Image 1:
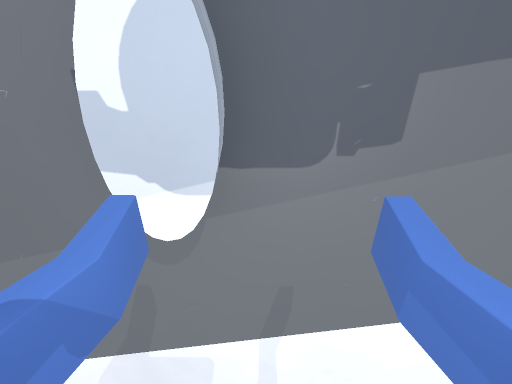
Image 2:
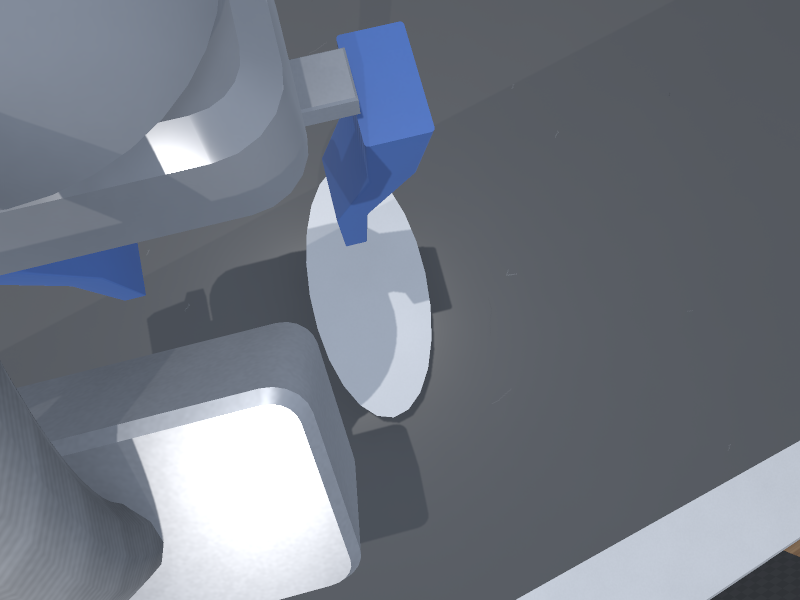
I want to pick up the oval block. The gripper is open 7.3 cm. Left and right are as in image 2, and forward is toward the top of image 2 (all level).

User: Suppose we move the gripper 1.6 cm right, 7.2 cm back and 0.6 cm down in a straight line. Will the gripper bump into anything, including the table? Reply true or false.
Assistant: false
